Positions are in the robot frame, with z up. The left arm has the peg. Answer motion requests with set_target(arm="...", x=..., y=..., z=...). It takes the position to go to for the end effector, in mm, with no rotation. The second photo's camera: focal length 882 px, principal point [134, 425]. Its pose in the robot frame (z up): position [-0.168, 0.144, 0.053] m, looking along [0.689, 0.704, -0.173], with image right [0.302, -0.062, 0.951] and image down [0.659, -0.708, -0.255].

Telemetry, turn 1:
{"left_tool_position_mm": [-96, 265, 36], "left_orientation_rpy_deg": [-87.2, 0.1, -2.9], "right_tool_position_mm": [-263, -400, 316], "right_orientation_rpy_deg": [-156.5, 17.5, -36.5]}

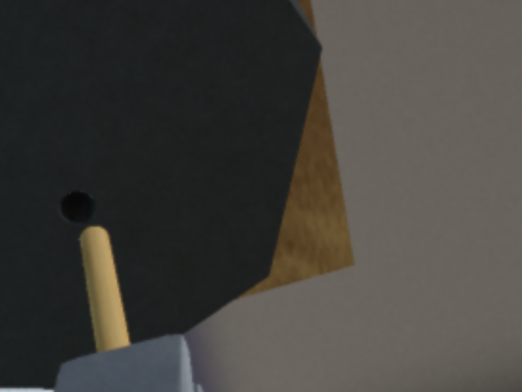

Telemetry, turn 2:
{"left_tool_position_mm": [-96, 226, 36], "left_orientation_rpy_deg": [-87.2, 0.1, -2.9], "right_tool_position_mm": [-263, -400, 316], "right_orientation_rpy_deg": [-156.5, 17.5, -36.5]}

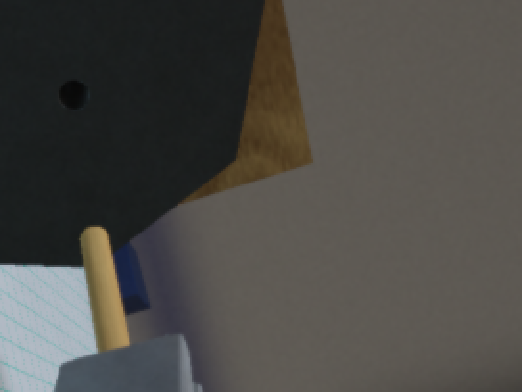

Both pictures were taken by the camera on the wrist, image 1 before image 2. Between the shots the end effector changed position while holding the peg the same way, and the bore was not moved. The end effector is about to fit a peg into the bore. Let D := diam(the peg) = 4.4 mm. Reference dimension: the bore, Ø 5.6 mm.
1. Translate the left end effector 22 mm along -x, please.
set_target(arm="left", x=-118, y=226, z=36)

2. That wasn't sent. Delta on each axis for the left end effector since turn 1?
[0, -39, 0]

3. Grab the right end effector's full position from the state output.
[-263, -400, 316]
